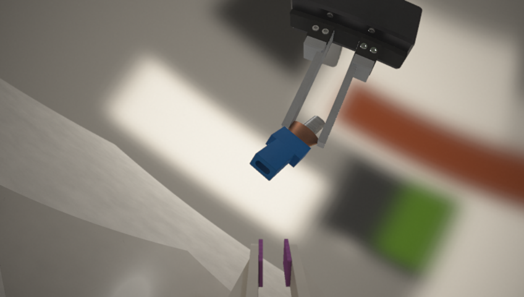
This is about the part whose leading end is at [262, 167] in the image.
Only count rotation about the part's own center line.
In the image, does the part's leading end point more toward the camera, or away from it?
toward
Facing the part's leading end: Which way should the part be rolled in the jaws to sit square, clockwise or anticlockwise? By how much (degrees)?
anticlockwise, 14 degrees
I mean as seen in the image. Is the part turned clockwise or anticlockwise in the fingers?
clockwise
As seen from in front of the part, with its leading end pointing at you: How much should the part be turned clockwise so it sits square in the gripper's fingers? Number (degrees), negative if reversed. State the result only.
-14
